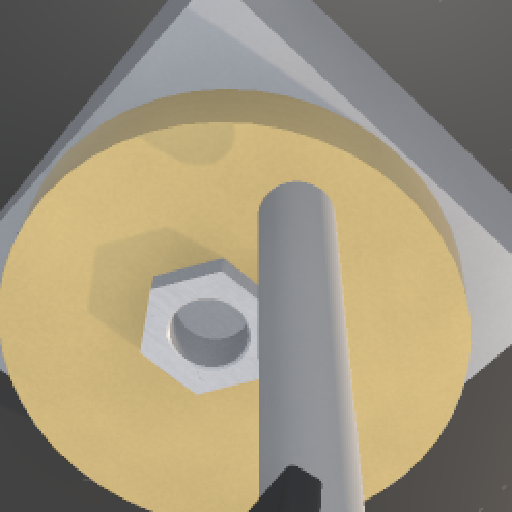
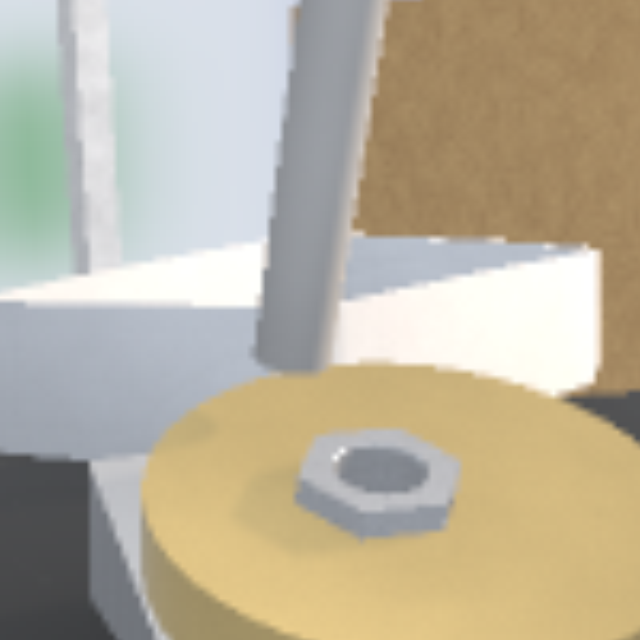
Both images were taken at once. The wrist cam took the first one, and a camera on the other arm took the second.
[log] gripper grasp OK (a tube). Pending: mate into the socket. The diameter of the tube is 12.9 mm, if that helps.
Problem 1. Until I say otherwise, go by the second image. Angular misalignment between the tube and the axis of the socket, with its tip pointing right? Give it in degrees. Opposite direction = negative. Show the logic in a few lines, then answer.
Tip at [292, 357]
50 mm back along its center line: [332, 72]
If it were straight, that would be at [313, 72]
The difference has a component of 19.4 px right
At about 6.72 px/mm, that's 19.4 / 6.72 = 2.9 mm
Its tail end leans asin(2.9 / 50) = 3° that way, so its tip points left
Answer: -3
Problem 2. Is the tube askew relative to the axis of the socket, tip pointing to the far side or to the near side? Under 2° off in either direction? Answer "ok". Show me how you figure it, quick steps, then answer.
If it were straight, the tube would be seen about 63° from end-on
It's seen about 64° from end-on
Its tail end leans 64 - 63 = 1° to the far side, so its tip points to the near side
Answer: ok
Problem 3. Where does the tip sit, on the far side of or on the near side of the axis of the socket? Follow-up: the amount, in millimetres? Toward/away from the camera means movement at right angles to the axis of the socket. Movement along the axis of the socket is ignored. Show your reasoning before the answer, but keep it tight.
The second image: tip at [292, 357], socket at [380, 468]
The first image: tip at [297, 217], socket at [208, 334]
Let g be the gap along the axis, d the offset away from the second image's camera, and s the offset to the right in the second image
s ≈ -15.5 mm
In the second image it looks 17.0 mm out along the axis: 0.86 g + 0.52 d + 0.02 s = 17.0
In the first image it looks -21.8 mm out along the axis: 0.52 g - 0.52 d + 0.68 s = -21.8
Solving: g = 4.4 mm, d = 26.0 mm
Answer: 26.0 mm to the far side
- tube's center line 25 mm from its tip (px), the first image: [301, 296]
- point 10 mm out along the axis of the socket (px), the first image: [204, 364]
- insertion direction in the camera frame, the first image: [-0.03, -0.62, 0.79]
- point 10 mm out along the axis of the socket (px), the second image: [386, 412]
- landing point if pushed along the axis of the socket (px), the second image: [290, 380]
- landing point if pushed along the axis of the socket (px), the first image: [297, 205]
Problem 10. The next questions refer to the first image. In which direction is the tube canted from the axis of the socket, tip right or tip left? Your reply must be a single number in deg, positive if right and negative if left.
-3
